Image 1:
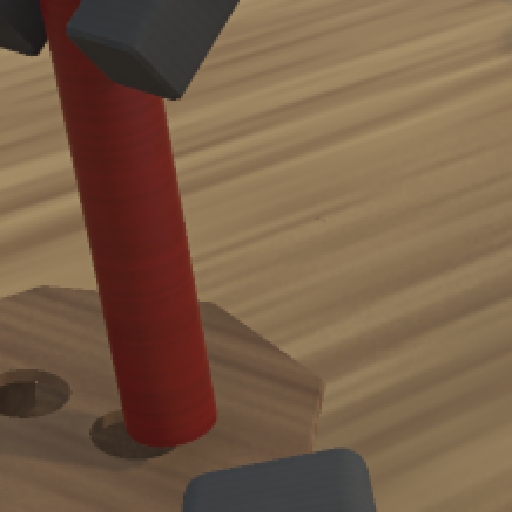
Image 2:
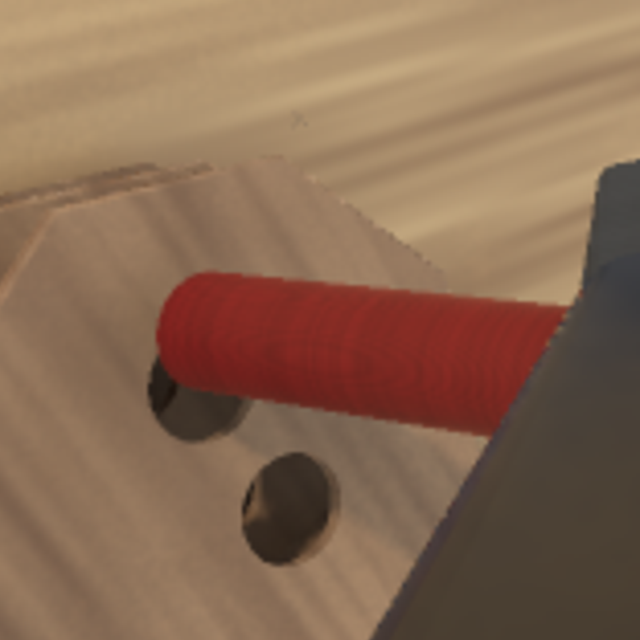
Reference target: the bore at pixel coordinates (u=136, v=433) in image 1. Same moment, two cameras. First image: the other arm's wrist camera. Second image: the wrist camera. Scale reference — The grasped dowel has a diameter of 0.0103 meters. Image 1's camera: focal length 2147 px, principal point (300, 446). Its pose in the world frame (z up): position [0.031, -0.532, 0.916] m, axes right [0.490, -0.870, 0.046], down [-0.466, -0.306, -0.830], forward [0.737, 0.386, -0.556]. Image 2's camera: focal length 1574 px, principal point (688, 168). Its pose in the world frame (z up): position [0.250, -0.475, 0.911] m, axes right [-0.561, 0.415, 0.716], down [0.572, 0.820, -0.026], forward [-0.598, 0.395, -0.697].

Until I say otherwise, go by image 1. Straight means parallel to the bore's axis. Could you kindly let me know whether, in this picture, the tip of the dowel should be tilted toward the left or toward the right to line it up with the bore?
The tip should be tilted toward the left.
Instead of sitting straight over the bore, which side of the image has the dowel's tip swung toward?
Right
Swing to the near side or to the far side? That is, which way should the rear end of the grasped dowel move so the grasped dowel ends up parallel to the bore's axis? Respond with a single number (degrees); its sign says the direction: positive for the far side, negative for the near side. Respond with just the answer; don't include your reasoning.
0.8
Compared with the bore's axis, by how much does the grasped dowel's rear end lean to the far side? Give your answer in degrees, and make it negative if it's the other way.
-0.8
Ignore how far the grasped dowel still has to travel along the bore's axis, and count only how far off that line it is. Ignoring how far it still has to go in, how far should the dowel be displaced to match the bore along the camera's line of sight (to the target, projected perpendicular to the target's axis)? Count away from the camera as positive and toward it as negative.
+4.0 mm
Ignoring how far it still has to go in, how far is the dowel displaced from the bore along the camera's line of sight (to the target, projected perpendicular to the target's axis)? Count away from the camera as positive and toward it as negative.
-4.0 mm
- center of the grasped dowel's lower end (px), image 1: (171, 420)
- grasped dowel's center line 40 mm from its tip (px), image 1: (110, 93)
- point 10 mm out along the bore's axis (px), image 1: (137, 358)
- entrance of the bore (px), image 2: (204, 384)
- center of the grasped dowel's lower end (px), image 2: (207, 330)
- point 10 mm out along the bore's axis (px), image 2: (263, 392)
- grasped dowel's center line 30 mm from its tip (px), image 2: (462, 363)
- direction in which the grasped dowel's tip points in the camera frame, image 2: [-0.82, -0.02, 0.58]
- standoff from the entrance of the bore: 4.4 mm
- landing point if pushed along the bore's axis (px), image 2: (181, 328)
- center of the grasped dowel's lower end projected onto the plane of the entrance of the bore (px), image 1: (171, 453)
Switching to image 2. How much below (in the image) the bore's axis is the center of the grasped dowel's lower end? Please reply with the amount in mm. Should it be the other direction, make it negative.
-4.7
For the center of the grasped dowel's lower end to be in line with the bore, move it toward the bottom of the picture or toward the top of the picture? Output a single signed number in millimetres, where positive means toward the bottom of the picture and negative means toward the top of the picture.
4.7
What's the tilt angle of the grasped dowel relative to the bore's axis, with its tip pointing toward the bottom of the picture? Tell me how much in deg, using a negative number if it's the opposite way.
-1.1
